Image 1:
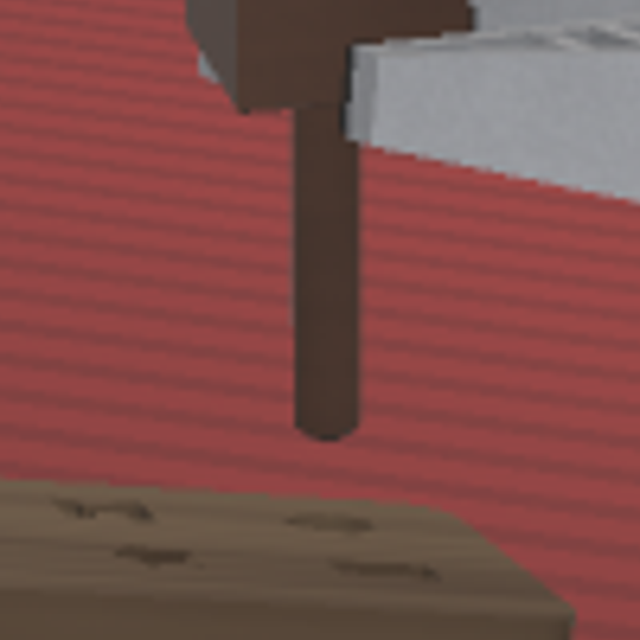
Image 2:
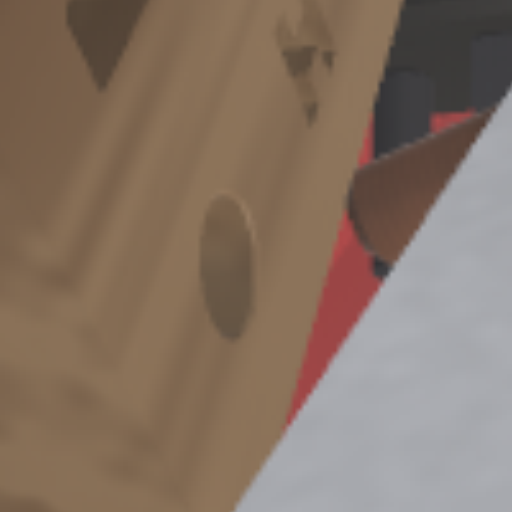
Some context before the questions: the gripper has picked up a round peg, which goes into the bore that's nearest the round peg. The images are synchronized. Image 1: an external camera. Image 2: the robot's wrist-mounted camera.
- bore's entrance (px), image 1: [328, 522]
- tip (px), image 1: [327, 431]
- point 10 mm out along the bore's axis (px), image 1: [344, 385]
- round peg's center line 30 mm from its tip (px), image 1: [326, 41]
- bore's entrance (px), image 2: [230, 264]
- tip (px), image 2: [362, 222]
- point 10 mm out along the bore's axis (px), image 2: [429, 240]
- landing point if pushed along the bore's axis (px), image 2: [231, 238]
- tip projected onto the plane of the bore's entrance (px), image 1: [316, 523]

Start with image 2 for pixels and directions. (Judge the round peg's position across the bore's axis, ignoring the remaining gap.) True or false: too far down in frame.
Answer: False

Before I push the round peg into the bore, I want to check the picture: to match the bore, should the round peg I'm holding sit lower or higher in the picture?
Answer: lower

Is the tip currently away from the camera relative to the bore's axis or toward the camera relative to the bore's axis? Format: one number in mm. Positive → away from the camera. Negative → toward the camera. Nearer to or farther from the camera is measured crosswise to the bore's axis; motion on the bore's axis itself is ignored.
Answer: 0

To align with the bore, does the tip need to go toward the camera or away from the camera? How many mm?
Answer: 0 mm

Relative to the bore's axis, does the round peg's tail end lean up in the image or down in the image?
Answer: up

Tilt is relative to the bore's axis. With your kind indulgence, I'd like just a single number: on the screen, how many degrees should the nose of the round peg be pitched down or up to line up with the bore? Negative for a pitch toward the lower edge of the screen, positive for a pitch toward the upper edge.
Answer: +15.8°

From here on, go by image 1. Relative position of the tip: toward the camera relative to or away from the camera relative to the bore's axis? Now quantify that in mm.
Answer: toward, 1 mm

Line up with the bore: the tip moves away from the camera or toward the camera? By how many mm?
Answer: away, 1 mm

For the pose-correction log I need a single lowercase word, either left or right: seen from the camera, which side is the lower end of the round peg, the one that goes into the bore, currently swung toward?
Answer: right

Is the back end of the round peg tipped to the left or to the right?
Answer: left
